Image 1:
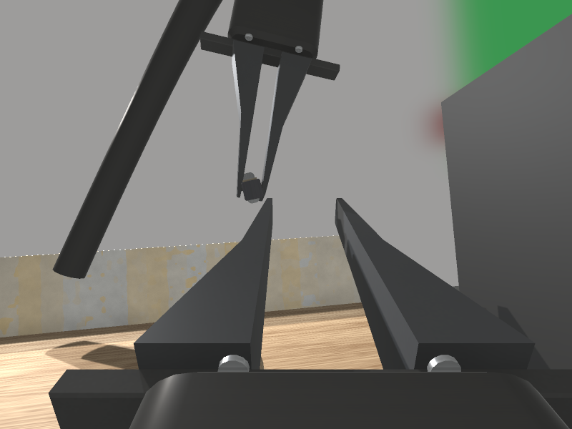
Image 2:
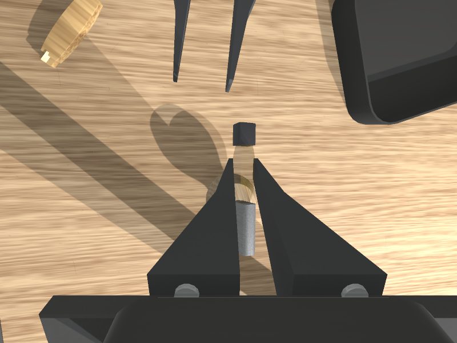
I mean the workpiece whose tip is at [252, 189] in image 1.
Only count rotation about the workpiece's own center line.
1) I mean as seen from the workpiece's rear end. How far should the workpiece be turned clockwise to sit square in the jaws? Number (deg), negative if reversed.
-22.1
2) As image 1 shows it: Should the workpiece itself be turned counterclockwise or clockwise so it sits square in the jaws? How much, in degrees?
clockwise, 22.1 deg
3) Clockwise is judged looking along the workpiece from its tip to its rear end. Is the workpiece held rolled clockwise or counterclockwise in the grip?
counterclockwise
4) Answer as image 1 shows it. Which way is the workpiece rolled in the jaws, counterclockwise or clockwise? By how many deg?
counterclockwise, 22.1 deg
